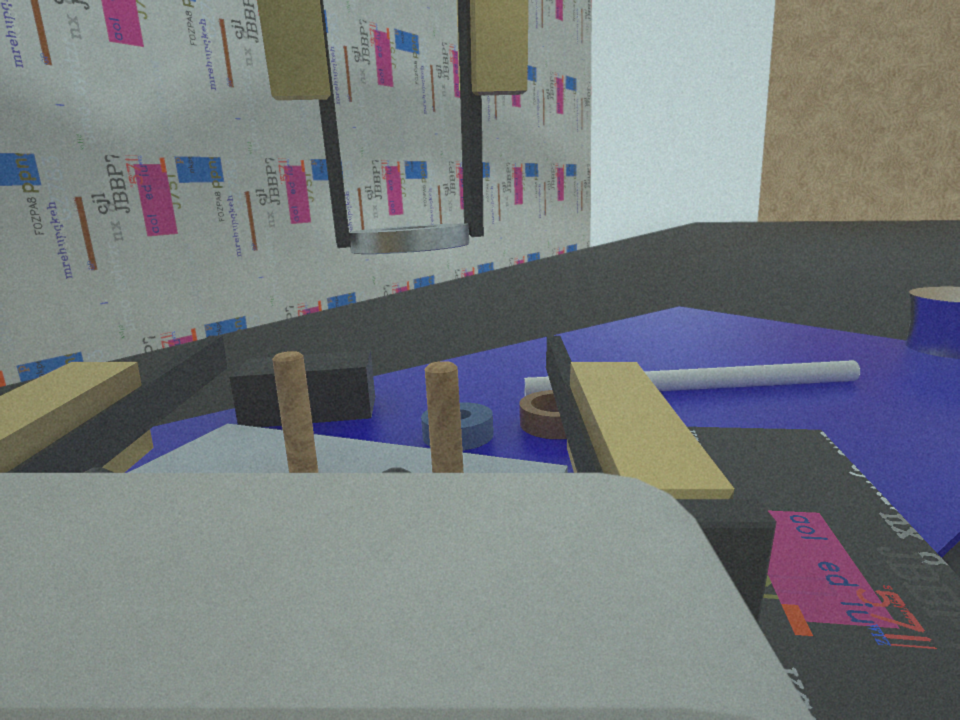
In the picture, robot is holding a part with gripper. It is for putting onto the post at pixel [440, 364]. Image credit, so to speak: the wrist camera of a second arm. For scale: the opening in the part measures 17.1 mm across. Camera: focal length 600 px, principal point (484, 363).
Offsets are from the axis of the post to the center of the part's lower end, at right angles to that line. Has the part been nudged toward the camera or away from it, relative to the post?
Away from it
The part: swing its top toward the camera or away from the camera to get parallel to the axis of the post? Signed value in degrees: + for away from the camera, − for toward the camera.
-1
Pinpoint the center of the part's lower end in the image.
(410, 247)
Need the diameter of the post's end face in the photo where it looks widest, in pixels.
26 px
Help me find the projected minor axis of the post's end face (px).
7 px
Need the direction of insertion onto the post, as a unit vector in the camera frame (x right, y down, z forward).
[0.04, 0.96, 0.28]
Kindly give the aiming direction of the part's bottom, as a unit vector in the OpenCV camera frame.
[0.06, 0.96, 0.26]
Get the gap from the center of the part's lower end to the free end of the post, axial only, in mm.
23.9 mm
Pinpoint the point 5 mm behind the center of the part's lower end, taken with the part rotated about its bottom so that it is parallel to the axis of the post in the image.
(409, 230)
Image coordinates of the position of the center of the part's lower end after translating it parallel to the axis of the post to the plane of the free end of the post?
(416, 327)
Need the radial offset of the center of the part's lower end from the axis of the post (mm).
43.5 mm
